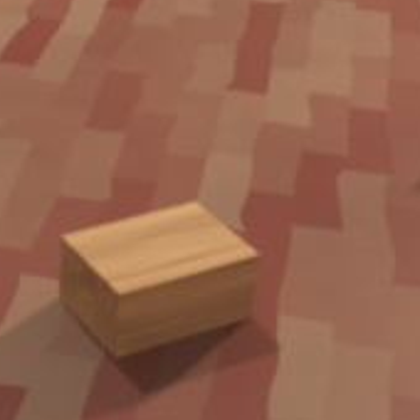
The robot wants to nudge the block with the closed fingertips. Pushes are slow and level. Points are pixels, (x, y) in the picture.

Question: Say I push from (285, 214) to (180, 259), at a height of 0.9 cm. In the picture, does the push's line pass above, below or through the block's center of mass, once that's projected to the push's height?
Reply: Through it

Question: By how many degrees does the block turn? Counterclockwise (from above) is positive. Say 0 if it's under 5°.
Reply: 0
